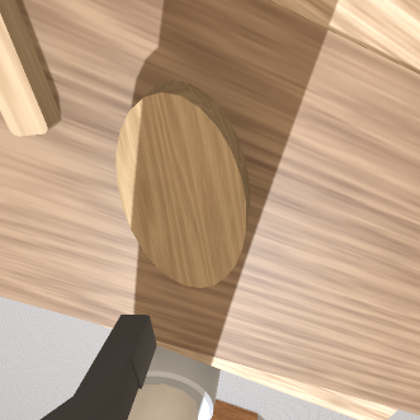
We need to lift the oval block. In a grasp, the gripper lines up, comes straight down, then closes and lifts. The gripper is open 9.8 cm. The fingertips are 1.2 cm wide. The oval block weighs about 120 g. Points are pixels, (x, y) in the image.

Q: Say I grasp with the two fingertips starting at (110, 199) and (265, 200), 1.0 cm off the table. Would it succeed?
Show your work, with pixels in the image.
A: Way in: clear.
The fingers overlap it by 1.8 cm from their tips.
Width at the pads: 7.2 cm
Once gripped, the pads press on it head-on.
Weight: about 120 g
Center of mass: (188, 194), 0.6 cm horizontally from the middle of where it's gripped
The pads can hold that.
Answer: Yes
